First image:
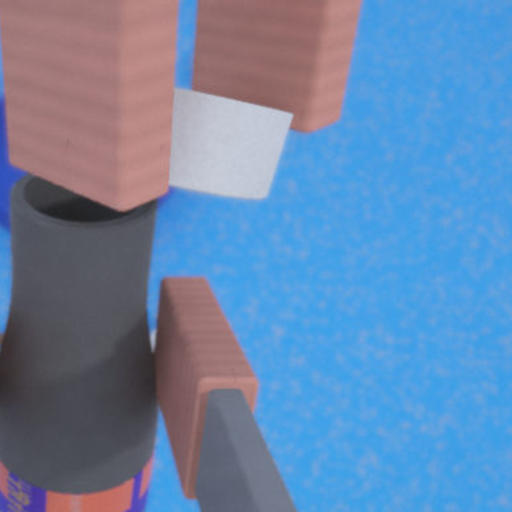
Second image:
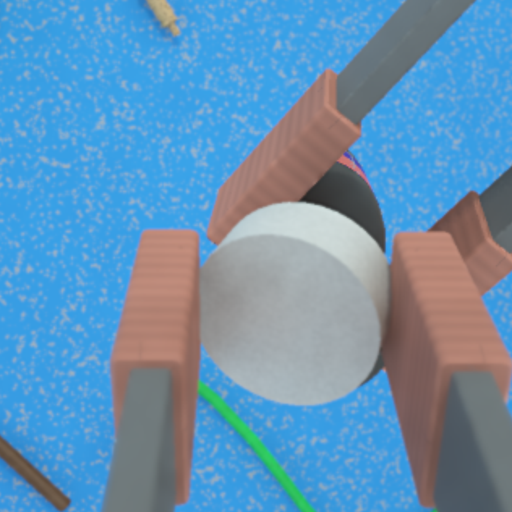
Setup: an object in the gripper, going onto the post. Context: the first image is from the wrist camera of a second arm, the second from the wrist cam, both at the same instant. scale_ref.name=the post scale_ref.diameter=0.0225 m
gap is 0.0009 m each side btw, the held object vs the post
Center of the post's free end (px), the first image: (83, 192)
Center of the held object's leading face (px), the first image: (165, 173)
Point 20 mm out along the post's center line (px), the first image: (90, 57)
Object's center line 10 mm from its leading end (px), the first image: (185, 99)
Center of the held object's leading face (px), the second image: (305, 286)
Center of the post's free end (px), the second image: (327, 336)
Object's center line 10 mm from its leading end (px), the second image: (284, 319)
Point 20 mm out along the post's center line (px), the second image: (339, 402)
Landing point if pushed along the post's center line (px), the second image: (302, 270)
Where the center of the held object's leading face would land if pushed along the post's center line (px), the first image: (161, 212)
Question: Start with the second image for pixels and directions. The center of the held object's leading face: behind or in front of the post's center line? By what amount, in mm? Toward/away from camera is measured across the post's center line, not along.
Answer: 12.3 mm in front
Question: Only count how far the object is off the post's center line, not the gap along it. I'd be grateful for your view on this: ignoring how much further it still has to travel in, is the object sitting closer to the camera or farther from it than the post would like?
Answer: closer
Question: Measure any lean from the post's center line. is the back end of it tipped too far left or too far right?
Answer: left
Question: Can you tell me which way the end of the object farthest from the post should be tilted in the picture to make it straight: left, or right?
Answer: Right
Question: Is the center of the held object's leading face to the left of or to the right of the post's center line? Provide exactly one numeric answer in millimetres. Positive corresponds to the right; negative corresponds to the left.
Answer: -2.0
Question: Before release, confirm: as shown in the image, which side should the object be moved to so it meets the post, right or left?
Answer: Right
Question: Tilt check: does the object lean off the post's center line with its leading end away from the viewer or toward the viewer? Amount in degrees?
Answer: 2° toward
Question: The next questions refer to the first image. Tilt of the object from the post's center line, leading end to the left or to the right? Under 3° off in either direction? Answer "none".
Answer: Left
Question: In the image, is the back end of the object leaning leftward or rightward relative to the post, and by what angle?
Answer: Rightward, 9°
